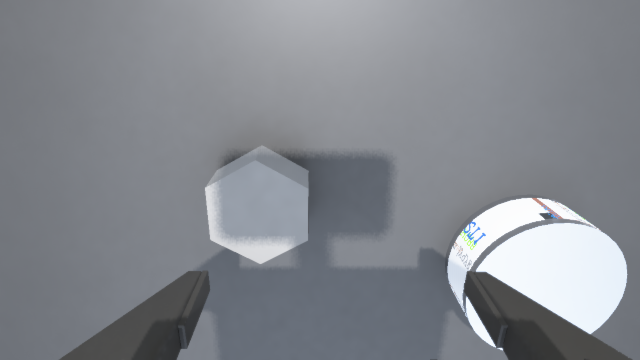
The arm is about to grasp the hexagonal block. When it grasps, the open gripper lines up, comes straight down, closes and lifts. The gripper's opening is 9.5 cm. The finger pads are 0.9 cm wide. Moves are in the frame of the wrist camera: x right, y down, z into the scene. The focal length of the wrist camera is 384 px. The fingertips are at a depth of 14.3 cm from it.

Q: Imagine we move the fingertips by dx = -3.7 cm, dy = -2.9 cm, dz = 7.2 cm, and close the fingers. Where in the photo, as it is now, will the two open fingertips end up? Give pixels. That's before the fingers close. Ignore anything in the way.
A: [180, 194] and [350, 196]

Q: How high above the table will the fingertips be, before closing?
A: 0.5 cm

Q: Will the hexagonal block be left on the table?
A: No.

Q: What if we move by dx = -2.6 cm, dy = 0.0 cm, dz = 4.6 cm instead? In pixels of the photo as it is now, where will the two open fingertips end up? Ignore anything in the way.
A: [183, 255] and [376, 255]

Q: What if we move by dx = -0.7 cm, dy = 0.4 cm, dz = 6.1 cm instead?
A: [229, 257] and [408, 258]

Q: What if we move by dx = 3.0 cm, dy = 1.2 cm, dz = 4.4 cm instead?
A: [297, 280] and [491, 280]

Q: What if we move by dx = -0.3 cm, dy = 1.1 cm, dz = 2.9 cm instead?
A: [221, 287] and [434, 287]

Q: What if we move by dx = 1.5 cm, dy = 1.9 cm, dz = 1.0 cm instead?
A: [253, 321] and [490, 321]
